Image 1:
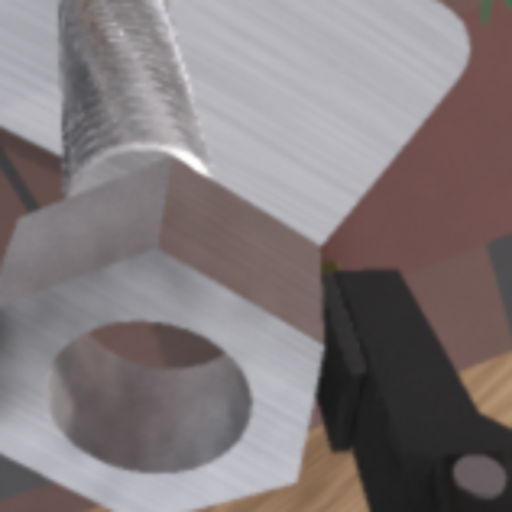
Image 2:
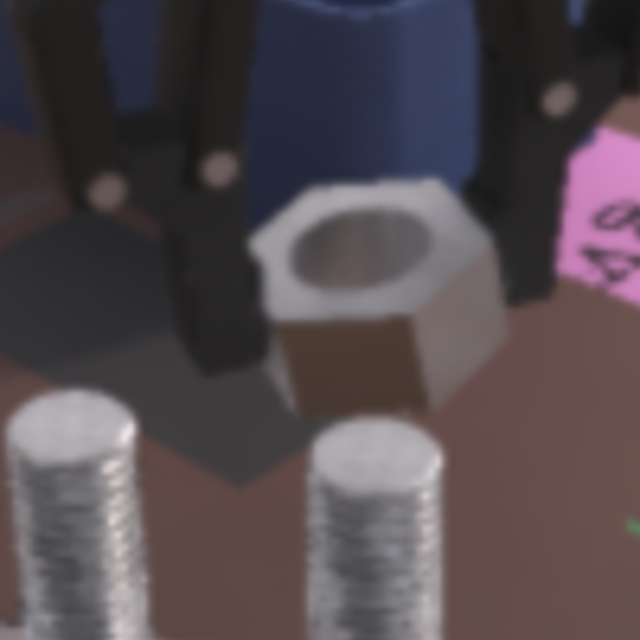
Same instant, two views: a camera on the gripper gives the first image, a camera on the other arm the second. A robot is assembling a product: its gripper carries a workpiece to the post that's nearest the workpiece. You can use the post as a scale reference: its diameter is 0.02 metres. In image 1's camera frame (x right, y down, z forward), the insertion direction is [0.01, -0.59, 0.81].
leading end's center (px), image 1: (164, 299)
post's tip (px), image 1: (142, 212)
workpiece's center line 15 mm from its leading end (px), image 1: (150, 388)
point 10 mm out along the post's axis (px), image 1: (148, 257)
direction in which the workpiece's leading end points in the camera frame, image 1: [0.19, -0.58, 0.79]
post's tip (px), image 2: (374, 454)
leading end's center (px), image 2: (380, 345)
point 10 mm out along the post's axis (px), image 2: (373, 396)
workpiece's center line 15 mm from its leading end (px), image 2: (361, 259)
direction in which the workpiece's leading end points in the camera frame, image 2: [0.23, 0.83, 0.51]
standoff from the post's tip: 1.83 cm
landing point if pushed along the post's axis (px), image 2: (380, 451)
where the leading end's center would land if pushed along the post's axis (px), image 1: (151, 210)

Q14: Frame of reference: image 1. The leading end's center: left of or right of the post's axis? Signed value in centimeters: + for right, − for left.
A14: 0.11

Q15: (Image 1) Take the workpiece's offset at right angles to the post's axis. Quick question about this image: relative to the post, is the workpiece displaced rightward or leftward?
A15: It's displaced rightward.

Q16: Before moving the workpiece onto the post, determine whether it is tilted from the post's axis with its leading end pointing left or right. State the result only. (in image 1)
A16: right

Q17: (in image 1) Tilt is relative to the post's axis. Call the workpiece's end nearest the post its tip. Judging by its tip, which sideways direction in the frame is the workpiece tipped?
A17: Right
